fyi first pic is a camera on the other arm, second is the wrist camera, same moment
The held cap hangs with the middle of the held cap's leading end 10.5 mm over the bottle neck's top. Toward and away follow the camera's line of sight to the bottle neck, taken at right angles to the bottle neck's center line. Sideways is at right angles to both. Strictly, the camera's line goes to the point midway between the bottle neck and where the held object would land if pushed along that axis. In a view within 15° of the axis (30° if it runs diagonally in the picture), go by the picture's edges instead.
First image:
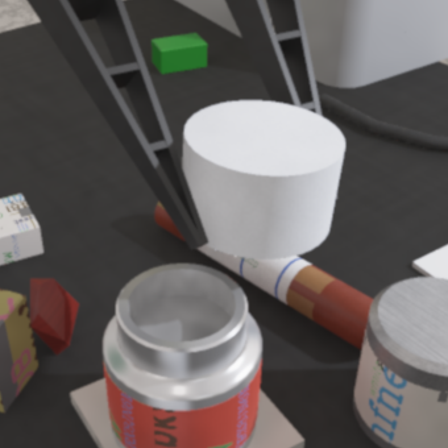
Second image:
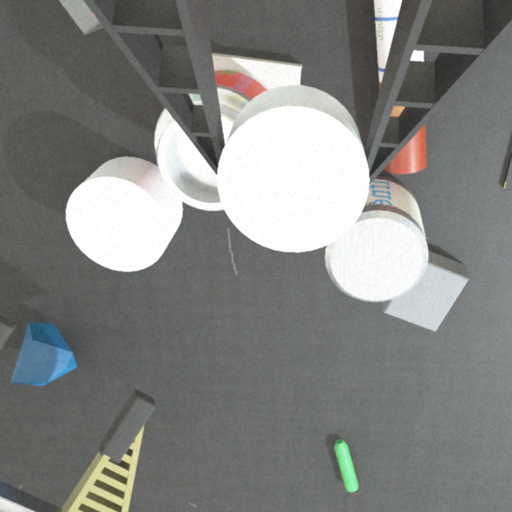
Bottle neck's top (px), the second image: (206, 163)
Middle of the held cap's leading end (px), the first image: (254, 215)
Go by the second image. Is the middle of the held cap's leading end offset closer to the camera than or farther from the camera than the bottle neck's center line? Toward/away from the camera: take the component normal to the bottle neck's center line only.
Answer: Closer
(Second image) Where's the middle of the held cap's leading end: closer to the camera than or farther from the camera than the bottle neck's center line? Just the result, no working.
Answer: Closer
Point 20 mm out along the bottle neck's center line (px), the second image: (192, 186)
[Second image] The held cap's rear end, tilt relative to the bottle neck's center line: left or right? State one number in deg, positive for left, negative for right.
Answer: -4
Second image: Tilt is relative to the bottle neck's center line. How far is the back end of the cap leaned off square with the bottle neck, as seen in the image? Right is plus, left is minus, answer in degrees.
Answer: 4°
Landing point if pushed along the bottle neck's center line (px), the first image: (252, 247)
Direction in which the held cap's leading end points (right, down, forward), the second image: [0.00, -0.55, 0.83]
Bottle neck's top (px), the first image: (181, 303)
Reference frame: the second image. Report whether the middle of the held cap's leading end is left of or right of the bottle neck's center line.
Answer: Right
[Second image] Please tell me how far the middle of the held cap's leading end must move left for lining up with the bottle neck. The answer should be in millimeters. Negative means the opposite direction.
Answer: +23
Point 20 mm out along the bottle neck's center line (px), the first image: (180, 239)
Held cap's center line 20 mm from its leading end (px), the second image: (293, 179)
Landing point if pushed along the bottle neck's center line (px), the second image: (297, 144)
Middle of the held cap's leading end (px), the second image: (294, 155)
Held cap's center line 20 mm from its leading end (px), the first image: (262, 148)
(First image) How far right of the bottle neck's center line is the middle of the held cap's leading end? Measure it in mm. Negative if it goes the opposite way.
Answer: +18
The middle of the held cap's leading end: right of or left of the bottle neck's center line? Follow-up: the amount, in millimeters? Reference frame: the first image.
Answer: Right, 18 mm
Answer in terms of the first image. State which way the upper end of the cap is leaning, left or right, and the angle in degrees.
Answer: Right, 3 degrees
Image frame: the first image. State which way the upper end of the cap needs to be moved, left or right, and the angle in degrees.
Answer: Left, 3 degrees
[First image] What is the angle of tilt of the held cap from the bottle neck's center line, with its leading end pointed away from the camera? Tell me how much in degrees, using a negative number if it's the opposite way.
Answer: -2
